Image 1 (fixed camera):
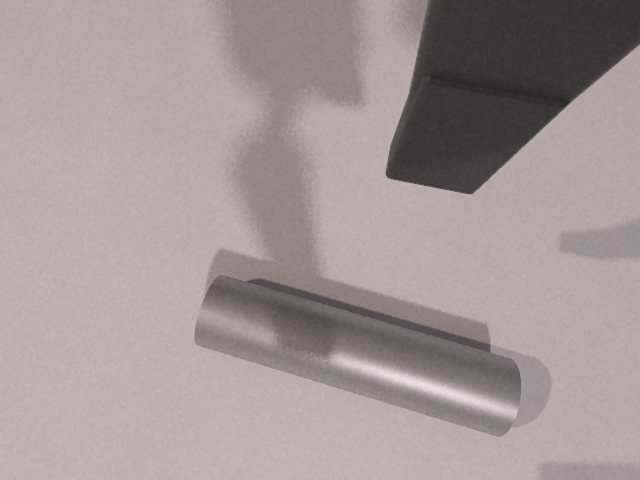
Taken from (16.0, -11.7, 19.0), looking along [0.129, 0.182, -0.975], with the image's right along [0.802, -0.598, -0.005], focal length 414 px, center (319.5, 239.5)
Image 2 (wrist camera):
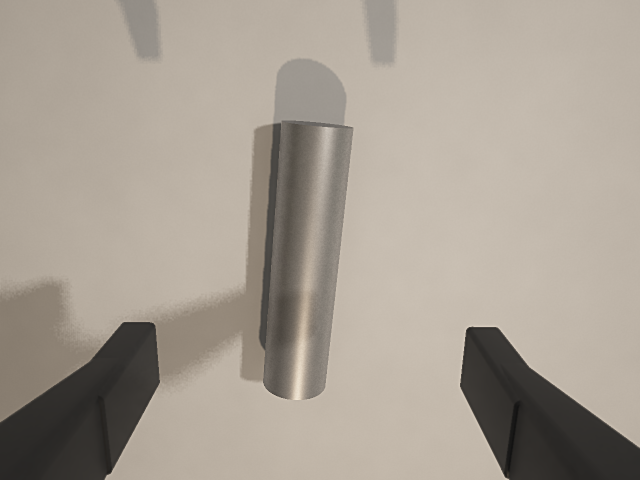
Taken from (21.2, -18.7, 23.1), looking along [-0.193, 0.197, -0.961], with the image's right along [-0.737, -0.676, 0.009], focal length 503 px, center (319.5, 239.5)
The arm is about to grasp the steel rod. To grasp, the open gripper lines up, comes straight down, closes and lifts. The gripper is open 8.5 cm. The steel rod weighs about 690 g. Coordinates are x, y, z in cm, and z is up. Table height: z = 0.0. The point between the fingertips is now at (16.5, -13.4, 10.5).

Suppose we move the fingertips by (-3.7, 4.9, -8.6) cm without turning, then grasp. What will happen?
It slips out of the fingers as they lift.

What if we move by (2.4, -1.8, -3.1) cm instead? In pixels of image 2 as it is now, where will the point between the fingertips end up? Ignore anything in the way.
(292, 225)

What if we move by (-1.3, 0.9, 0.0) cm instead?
(323, 404)

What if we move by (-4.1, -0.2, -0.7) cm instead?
(412, 421)

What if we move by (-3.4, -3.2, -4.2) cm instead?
(440, 295)

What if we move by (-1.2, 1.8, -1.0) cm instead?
(301, 401)

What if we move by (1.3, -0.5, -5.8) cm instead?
(296, 250)
